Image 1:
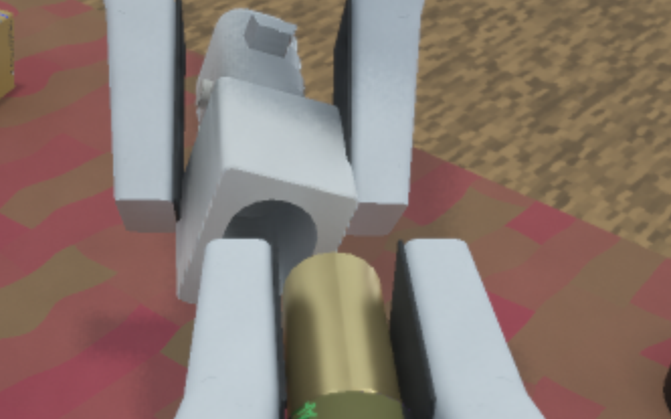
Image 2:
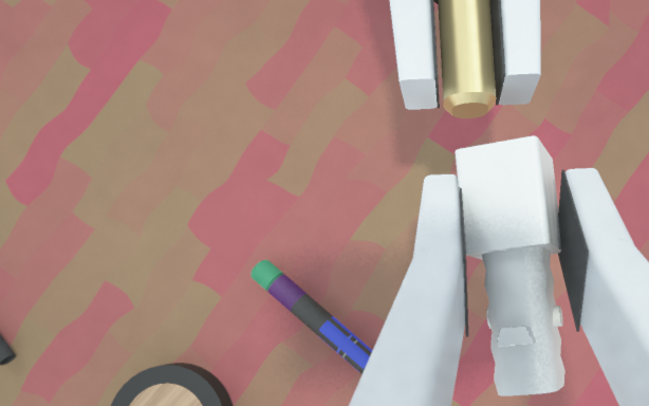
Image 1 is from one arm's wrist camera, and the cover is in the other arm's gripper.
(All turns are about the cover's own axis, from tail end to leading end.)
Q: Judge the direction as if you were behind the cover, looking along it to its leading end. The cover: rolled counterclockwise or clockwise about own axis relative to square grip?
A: counterclockwise
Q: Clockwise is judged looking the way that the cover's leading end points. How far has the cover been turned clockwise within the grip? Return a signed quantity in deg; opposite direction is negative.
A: -17
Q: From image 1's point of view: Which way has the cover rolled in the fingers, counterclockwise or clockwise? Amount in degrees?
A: 17 degrees clockwise
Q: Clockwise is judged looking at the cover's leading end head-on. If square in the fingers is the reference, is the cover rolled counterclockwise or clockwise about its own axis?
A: clockwise
